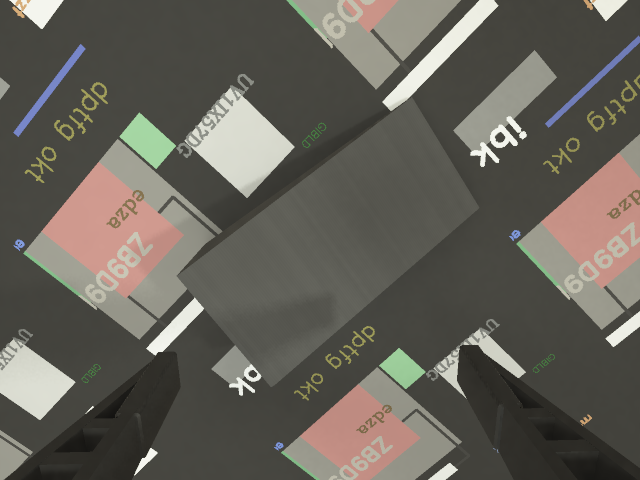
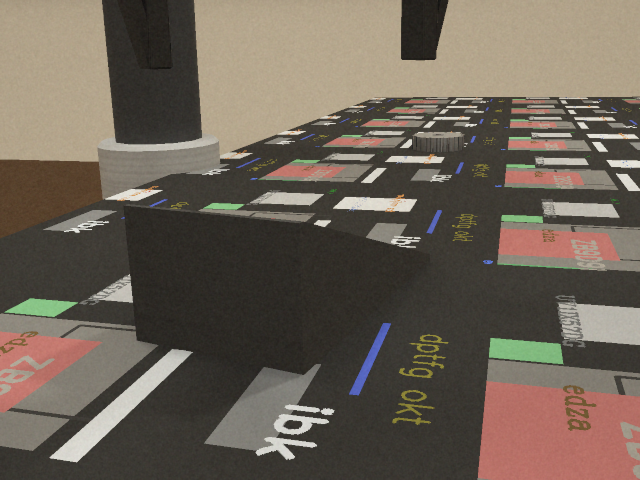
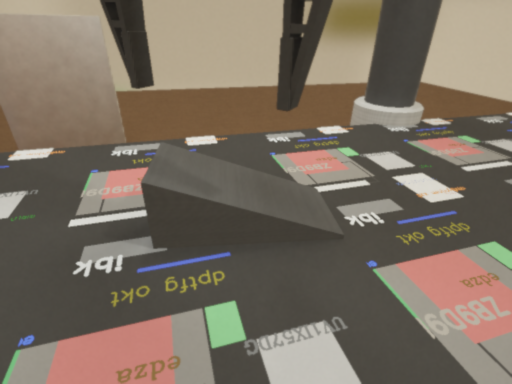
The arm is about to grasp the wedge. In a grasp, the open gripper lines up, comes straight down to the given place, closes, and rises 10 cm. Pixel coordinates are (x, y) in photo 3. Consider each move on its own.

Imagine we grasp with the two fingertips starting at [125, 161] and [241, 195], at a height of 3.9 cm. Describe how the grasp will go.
It slips out of the fingers as they lift.

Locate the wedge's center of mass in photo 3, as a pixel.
[222, 198]

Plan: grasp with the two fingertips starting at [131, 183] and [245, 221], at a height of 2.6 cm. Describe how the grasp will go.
It slips out as the fingers close.
